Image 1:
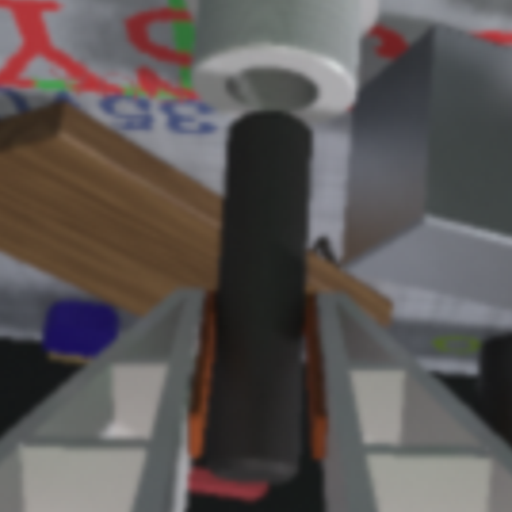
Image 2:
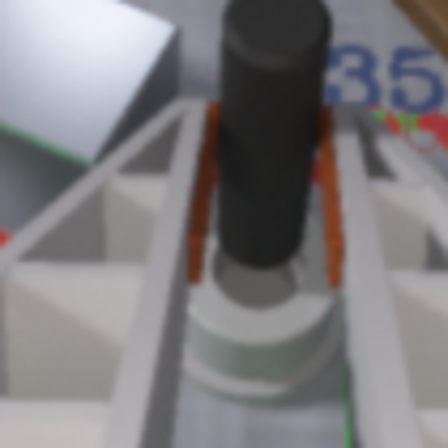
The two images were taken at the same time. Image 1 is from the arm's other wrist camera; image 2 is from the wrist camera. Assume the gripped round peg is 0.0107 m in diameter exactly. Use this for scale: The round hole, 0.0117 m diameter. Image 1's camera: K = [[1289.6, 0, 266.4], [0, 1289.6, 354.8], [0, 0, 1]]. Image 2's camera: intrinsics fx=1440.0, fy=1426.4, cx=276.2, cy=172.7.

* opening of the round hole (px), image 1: (272, 90)
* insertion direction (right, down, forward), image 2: [-0.08, 0.50, 0.86]
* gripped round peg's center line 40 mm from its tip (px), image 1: (253, 440)
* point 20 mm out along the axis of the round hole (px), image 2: (271, 186)

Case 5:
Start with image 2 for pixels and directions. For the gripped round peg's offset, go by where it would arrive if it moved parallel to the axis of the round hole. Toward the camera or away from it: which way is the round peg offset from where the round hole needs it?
Away

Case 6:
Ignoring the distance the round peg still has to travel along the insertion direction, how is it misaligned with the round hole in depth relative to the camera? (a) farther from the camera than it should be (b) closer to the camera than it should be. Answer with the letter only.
a
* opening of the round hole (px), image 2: (258, 267)
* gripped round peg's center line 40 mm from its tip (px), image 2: (275, 43)

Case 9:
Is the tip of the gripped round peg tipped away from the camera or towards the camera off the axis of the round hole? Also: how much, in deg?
0°
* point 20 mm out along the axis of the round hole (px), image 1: (258, 241)
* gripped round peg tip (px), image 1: (270, 126)

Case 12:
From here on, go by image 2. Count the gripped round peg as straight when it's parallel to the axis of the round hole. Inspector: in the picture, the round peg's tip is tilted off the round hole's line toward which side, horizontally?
Right

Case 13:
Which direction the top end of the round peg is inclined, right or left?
It is inclined to the left.
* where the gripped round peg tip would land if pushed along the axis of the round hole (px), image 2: (258, 247)
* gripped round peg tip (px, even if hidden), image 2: (260, 234)
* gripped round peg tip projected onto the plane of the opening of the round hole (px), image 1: (273, 100)
